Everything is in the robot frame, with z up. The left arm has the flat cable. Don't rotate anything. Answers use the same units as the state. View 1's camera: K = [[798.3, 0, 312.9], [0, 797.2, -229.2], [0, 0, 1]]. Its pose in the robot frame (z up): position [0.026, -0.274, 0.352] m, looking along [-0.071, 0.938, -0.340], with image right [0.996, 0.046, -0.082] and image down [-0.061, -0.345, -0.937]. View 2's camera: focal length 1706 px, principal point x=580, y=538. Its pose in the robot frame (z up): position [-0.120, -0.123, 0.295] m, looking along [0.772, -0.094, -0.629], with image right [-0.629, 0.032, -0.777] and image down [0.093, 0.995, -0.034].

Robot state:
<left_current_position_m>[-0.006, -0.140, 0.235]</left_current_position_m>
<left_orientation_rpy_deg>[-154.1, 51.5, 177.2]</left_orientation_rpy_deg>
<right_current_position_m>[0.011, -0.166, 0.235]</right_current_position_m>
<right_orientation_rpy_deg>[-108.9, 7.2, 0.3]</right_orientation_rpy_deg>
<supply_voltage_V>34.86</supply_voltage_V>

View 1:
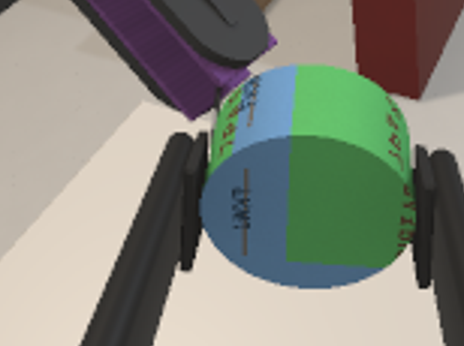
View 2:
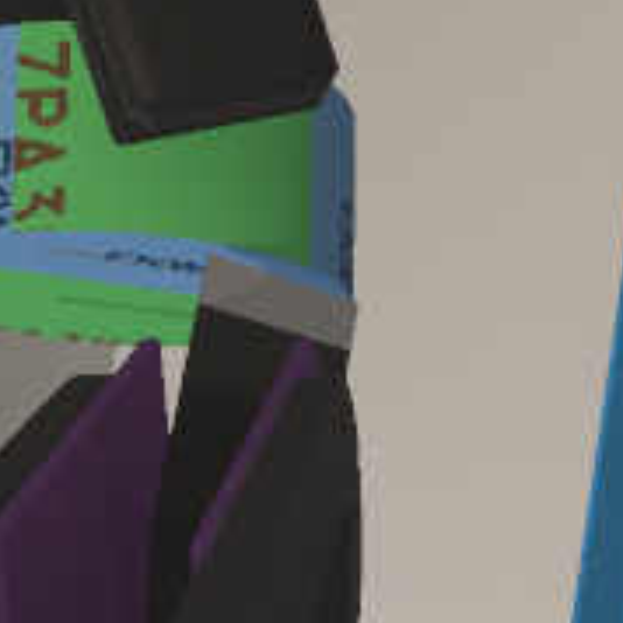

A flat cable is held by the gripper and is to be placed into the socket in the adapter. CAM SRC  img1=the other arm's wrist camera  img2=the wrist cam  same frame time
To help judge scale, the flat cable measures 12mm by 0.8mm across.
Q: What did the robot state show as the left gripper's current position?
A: [-0.006, -0.140, 0.235]
